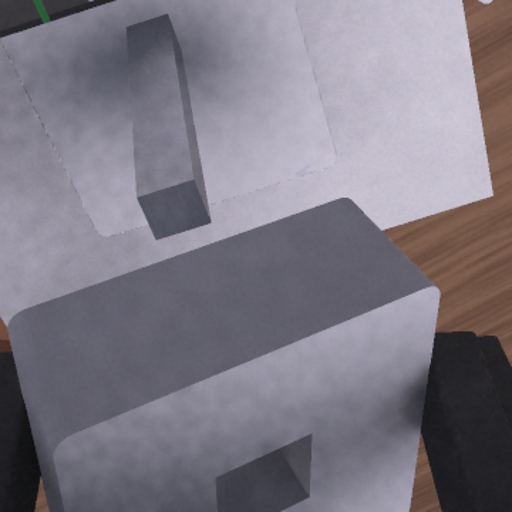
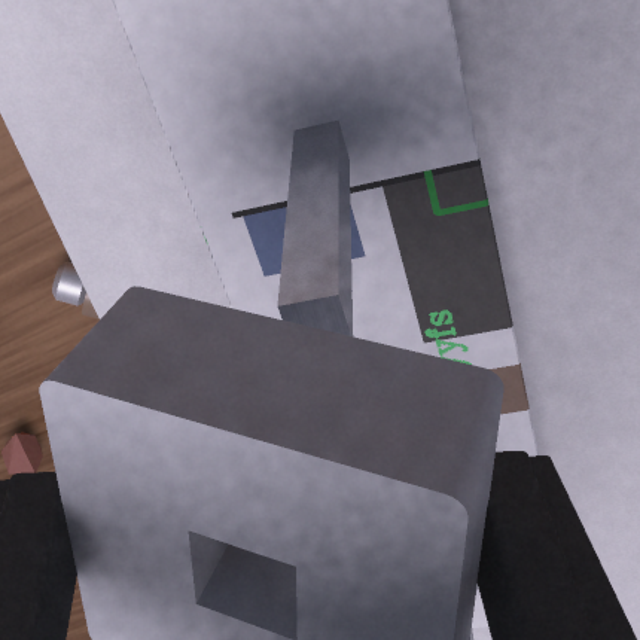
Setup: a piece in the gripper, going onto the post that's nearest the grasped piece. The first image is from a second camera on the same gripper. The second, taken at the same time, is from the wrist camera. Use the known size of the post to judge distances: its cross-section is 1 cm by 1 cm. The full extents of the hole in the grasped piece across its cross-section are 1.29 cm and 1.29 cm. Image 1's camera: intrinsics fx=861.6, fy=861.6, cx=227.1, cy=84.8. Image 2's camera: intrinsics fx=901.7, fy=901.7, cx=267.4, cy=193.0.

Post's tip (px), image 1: [174, 210]
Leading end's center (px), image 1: [200, 376]
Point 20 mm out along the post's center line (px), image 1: [184, 295]
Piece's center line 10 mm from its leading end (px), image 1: [232, 432]
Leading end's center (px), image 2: [302, 467]
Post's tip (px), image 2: [315, 324]
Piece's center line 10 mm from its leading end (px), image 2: [273, 526]
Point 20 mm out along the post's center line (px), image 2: [312, 413]
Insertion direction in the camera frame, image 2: [0.07, -0.51, 0.86]
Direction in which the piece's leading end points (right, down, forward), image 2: [0.39, -0.47, 0.79]
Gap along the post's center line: 33 mm
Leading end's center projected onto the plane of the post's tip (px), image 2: [309, 310]
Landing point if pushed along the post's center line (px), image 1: [181, 223]
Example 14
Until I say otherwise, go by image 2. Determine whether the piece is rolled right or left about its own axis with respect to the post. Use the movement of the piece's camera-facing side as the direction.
Right
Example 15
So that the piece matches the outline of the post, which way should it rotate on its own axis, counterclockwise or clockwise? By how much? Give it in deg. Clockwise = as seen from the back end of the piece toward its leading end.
15 deg counterclockwise
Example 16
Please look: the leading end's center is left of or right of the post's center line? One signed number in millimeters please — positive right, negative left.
-1
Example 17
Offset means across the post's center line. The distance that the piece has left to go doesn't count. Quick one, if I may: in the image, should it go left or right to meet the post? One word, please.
right
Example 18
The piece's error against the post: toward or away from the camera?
Toward
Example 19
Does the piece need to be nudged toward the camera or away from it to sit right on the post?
Away from it
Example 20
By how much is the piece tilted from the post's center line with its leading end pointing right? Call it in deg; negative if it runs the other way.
19
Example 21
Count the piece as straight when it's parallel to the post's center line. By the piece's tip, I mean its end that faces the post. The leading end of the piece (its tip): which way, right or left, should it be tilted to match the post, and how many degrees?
Left, 19°
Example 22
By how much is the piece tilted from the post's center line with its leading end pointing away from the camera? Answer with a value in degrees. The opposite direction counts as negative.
0
